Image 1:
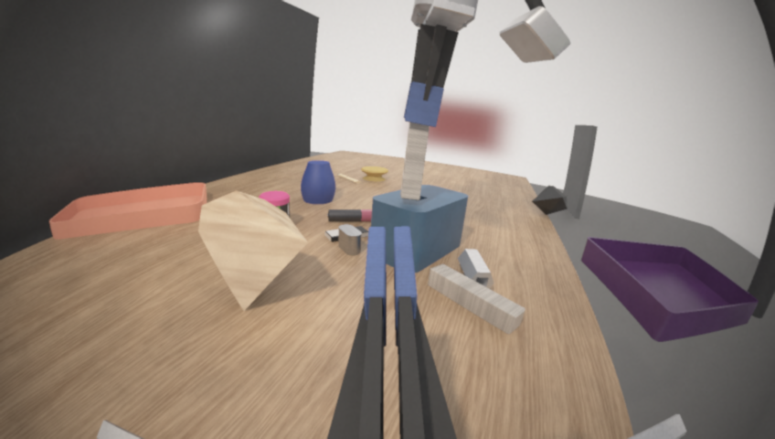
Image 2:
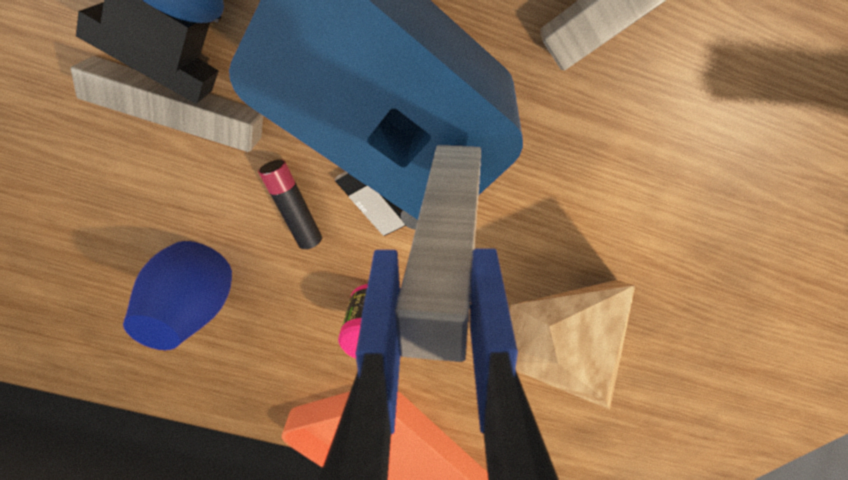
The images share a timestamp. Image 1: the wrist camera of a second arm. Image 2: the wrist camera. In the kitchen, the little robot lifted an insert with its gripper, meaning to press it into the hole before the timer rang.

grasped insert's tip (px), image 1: [409, 197]
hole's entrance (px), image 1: [415, 197]
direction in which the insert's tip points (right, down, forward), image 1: [-0.11, 0.95, 0.30]
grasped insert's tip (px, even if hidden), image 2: [458, 164]
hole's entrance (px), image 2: [398, 139]
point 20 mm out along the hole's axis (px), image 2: [390, 168]
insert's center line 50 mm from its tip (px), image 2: [444, 256]
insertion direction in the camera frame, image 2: [0.08, -0.64, 0.77]
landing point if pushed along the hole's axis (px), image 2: [459, 158]
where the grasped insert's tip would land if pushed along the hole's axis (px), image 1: [409, 203]
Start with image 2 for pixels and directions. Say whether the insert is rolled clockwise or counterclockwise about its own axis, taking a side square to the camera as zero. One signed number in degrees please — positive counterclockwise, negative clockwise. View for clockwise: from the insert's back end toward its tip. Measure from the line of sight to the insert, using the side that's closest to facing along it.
7
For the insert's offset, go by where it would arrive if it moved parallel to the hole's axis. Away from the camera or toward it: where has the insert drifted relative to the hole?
Away from it
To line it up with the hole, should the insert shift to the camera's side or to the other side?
the camera's side
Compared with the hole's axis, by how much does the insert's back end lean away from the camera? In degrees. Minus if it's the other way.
-1
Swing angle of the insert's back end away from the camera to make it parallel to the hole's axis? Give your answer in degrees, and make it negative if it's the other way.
1
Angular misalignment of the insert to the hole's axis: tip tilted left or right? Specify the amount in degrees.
right, 3 deg
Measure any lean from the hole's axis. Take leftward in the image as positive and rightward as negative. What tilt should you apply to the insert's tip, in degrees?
3°
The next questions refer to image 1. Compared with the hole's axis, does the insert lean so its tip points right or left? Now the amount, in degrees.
left, 2 deg
